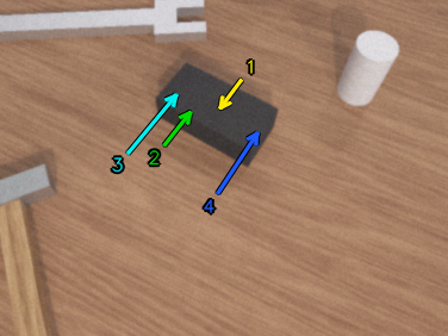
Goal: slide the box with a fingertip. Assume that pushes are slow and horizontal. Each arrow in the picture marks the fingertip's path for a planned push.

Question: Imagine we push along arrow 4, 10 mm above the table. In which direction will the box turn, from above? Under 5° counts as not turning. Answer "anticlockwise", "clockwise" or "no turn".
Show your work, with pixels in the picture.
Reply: The push goes from (218, 192) to (257, 133).
In the picture, it goes mostly up.
The center of mass is at (216, 113).
The push's line passes right of the center of mass.
Pushing up, right of the center of mass, turns it counterclockwise.
Answer: anticlockwise
